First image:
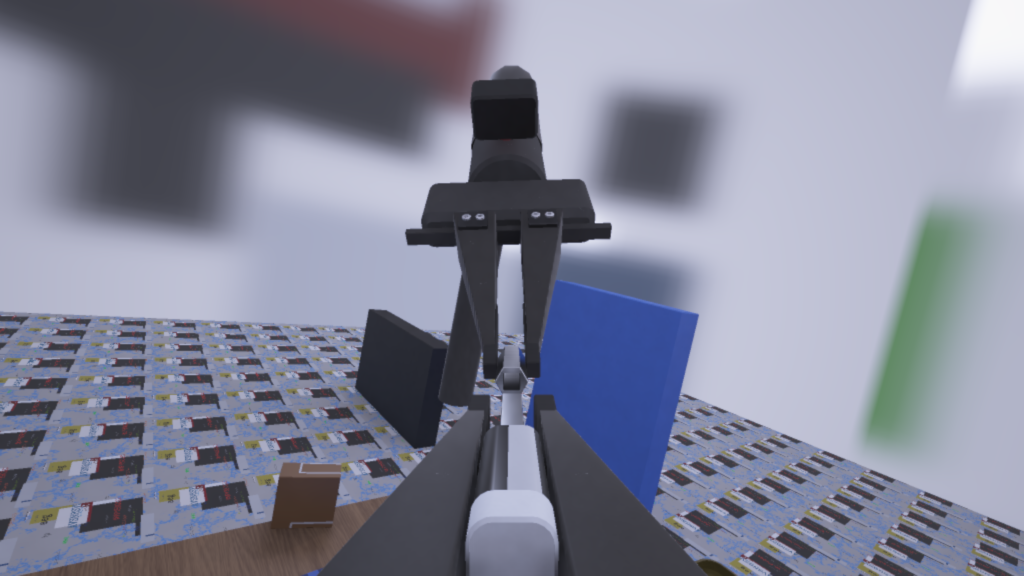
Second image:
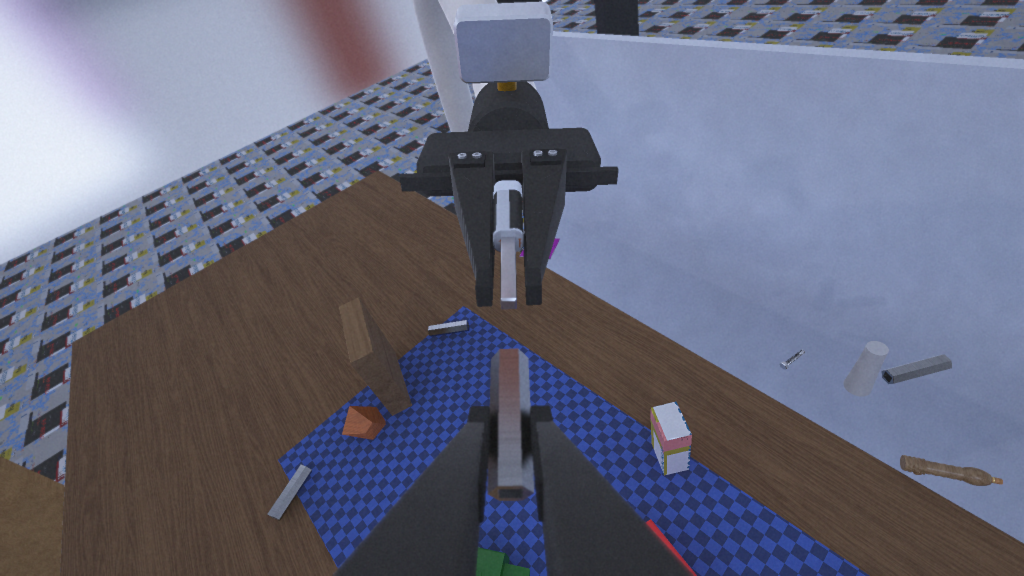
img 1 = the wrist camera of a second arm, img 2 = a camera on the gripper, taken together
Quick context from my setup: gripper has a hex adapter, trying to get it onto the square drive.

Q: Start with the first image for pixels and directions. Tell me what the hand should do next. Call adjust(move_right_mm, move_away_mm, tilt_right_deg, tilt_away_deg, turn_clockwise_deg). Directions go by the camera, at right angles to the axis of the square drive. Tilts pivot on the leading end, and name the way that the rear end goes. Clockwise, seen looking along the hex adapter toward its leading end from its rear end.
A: adjust(0.1, 0.1, 0, 0, 0)
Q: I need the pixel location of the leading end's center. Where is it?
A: (511, 381)
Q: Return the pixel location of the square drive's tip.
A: (512, 402)
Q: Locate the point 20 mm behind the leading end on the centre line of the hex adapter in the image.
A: (511, 369)
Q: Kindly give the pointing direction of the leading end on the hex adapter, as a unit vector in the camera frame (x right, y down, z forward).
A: [0.00, 0.05, -1.00]
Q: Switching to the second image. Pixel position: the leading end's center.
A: (509, 357)
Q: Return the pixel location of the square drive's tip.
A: (508, 305)
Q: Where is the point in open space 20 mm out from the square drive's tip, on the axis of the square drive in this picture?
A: (509, 346)
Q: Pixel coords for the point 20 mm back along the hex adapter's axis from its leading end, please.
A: (510, 410)
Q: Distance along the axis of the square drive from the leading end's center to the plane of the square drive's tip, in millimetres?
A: 25.0 mm
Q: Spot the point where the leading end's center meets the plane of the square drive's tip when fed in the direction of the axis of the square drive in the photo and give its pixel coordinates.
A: (509, 304)
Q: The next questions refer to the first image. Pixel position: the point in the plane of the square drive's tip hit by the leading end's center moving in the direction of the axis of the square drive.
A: (511, 401)
